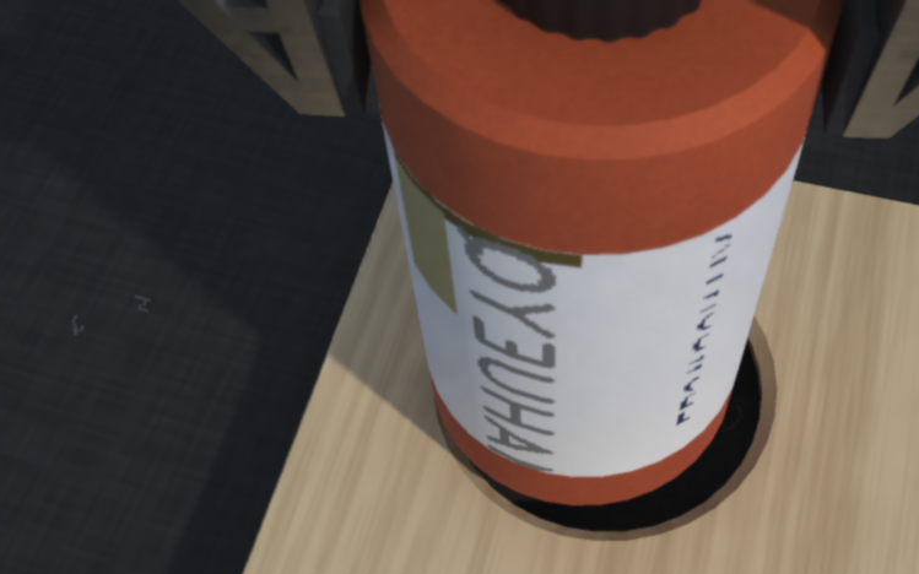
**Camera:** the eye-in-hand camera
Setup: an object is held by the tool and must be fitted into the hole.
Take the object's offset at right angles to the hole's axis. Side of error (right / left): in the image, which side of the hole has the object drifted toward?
Left
